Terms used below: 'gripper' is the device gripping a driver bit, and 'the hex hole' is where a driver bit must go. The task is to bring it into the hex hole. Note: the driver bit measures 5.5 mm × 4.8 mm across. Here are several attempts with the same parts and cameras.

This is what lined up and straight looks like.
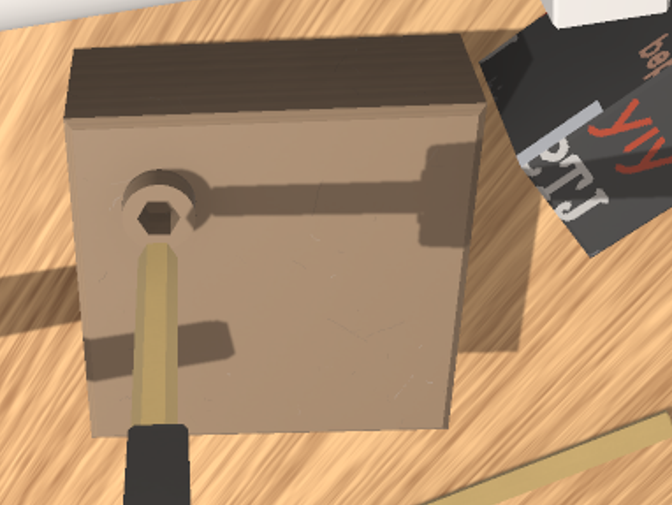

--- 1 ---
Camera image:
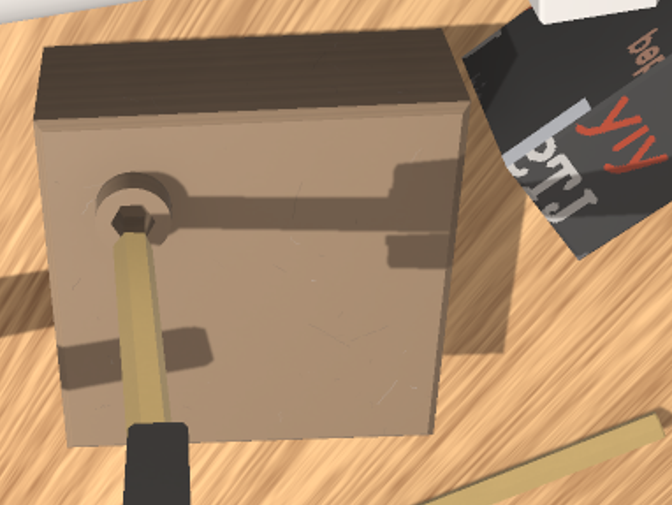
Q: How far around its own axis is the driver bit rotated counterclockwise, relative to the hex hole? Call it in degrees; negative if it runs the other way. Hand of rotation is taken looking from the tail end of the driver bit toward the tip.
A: -9.9

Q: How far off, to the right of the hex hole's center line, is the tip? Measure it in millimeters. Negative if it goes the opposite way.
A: 0.0

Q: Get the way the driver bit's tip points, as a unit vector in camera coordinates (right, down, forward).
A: [-0.05, -0.67, 0.74]

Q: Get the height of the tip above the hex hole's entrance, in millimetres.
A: 4.5 mm

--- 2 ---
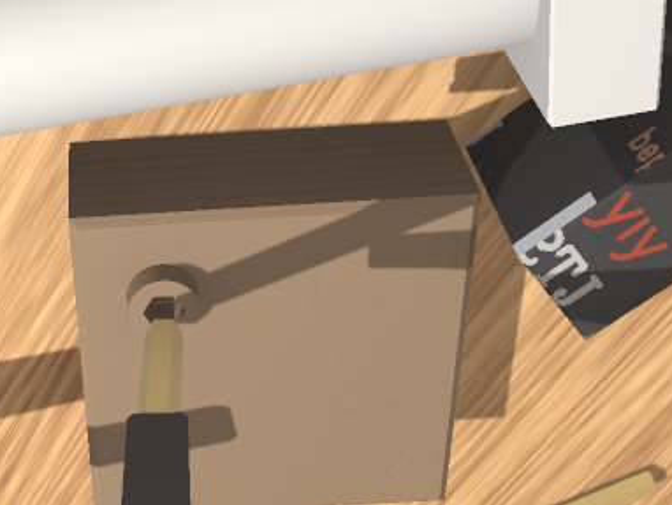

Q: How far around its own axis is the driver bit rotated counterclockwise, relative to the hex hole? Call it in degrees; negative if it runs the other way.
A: 0.0

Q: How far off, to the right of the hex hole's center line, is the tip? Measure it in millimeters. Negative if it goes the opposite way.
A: -0.3

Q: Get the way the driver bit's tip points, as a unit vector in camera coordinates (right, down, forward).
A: [0.05, -0.46, 0.88]

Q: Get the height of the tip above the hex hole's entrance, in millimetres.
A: 6.0 mm

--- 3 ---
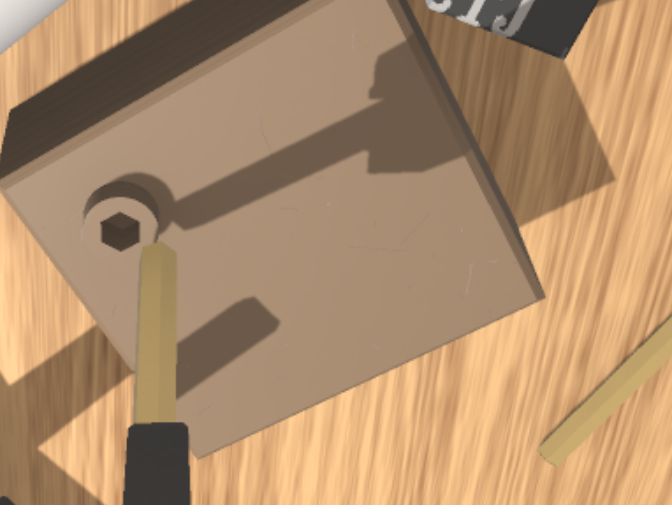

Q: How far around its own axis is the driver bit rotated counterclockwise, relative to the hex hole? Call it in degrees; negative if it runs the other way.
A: -11.7

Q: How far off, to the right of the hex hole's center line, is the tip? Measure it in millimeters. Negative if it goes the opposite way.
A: 5.4

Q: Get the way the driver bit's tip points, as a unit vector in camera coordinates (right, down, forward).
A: [0.03, -0.65, 0.76]

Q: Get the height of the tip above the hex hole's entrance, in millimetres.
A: 3.4 mm

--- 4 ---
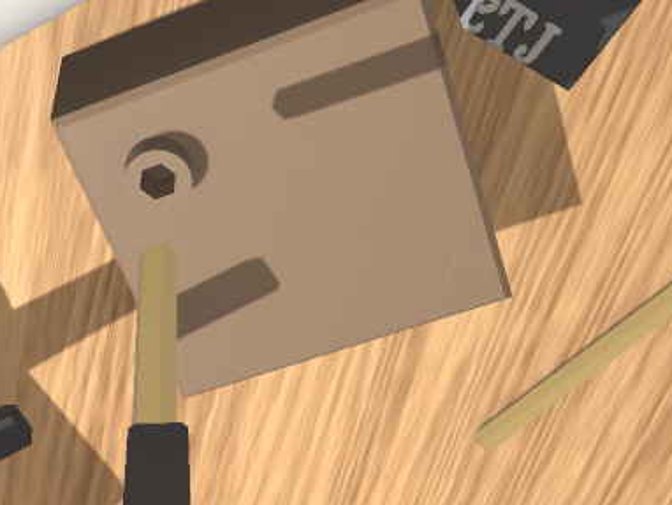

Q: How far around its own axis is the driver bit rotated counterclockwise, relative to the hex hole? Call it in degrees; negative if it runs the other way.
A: -5.3

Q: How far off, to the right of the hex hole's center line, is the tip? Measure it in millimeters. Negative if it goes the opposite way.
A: 0.5

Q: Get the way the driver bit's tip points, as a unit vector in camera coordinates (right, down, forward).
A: [0.03, -0.65, 0.76]

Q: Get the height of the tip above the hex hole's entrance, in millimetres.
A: 29.0 mm

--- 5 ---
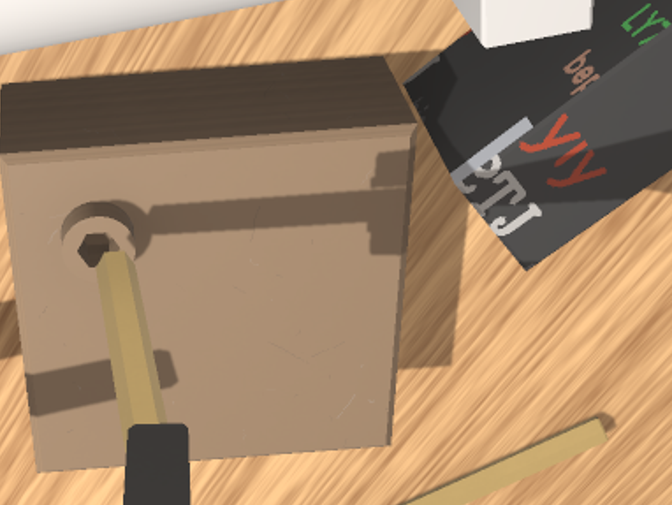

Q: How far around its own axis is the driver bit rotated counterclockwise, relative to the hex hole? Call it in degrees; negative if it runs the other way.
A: 0.0

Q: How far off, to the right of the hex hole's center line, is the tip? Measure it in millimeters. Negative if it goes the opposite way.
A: 2.2

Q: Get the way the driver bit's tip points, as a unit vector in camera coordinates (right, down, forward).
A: [-0.10, -0.63, 0.77]

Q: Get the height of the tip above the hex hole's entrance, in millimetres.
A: 7.7 mm

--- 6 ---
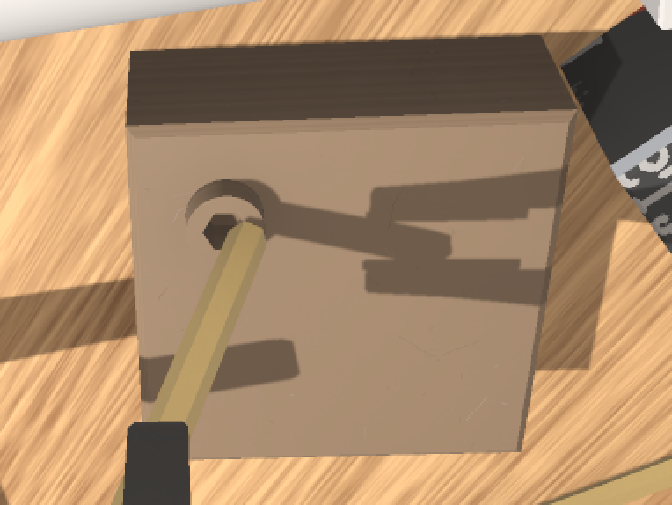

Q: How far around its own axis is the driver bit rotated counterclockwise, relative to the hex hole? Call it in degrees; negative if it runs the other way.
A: -20.3

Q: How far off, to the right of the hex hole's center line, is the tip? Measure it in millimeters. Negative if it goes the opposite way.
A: 3.1

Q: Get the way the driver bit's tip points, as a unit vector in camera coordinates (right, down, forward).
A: [0.29, -0.68, 0.68]

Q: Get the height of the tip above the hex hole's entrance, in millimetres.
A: 0.7 mm

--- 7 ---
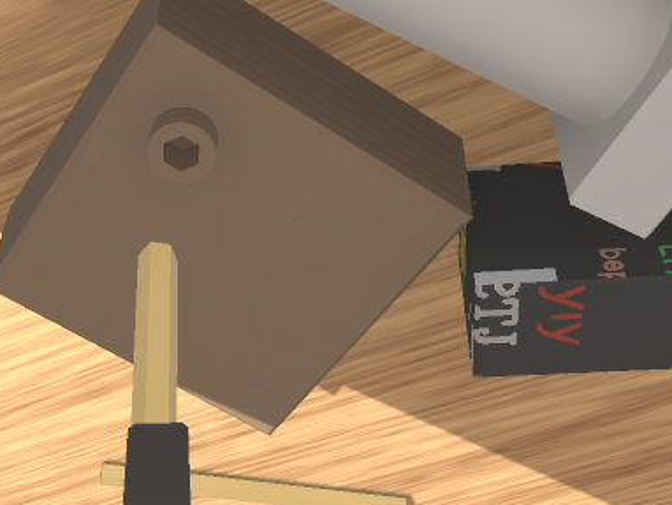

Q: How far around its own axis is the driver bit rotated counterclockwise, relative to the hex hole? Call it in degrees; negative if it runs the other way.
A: 22.2

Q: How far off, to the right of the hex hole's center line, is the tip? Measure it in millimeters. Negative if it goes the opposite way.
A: -1.2

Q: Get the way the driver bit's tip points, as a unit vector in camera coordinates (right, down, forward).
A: [0.03, -0.65, 0.76]

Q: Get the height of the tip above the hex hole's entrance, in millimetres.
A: 29.0 mm
